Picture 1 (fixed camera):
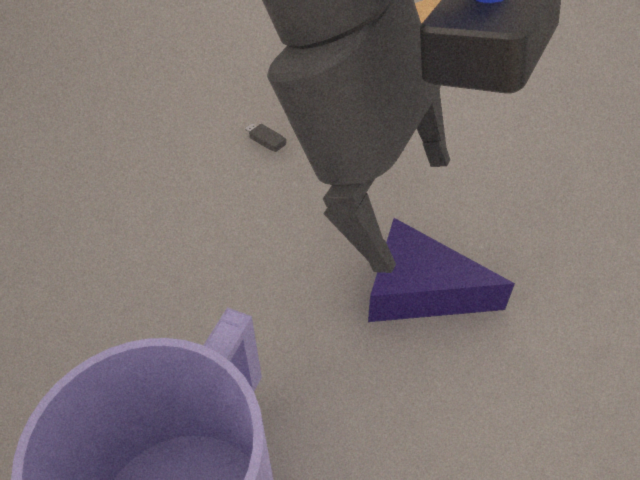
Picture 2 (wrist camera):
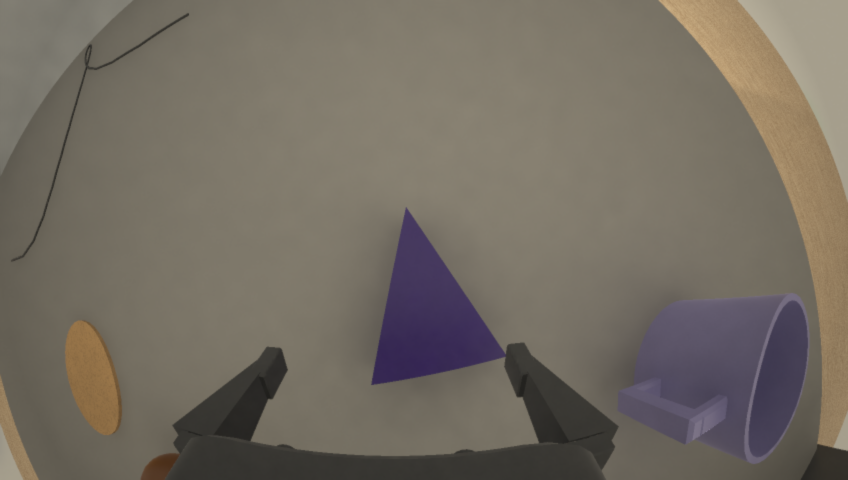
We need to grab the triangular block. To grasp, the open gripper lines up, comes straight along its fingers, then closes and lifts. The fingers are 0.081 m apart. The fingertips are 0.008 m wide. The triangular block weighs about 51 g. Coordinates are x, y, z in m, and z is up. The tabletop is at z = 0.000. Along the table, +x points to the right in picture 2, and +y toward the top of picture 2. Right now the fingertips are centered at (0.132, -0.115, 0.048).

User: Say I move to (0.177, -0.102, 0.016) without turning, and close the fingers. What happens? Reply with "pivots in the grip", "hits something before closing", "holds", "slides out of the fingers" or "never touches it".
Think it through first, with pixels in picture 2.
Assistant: Open fingertips: (407, 322) and (572, 309)
Their height above the table: 0.016 m
Way in: a finger hits the triangular block at (393, 346).
Answer: hits something before closing
